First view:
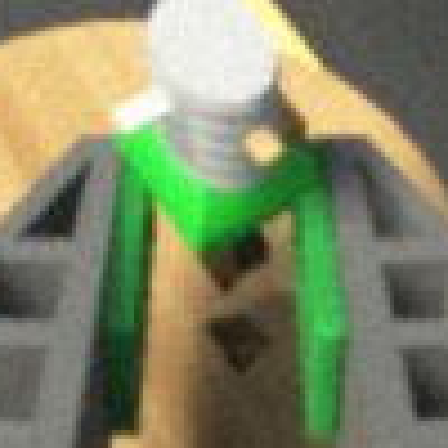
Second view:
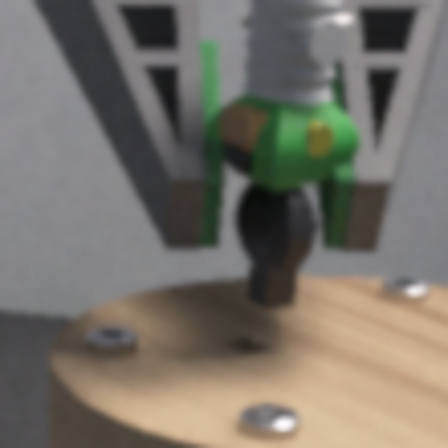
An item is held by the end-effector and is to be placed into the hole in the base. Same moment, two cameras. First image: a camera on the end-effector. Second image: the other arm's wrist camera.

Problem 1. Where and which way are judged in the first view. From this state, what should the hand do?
Swing the item's back end 2 degrees toward the viewer, pivoting on its tip. Move the item 1.6 mm to the right and 4.8 mm toward the viewer. Then guide it straight in.
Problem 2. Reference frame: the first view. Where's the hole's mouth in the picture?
[238, 338]
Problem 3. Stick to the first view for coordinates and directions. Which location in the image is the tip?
[223, 266]
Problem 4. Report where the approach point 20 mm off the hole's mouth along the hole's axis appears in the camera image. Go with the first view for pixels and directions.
[241, 257]
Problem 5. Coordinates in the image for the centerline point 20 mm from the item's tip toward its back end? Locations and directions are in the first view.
[218, 160]
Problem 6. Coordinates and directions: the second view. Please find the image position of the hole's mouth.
[248, 346]
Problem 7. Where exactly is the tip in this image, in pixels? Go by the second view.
[268, 302]
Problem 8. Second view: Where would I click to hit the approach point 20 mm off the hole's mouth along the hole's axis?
[257, 186]
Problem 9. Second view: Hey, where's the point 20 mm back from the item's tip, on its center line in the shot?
[282, 135]
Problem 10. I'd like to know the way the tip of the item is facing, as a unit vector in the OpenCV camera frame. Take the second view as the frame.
[-0.02, 0.91, 0.42]
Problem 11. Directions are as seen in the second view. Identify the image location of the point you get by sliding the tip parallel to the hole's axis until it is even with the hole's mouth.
[264, 359]
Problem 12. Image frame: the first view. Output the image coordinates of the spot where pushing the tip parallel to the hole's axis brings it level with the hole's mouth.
[223, 294]
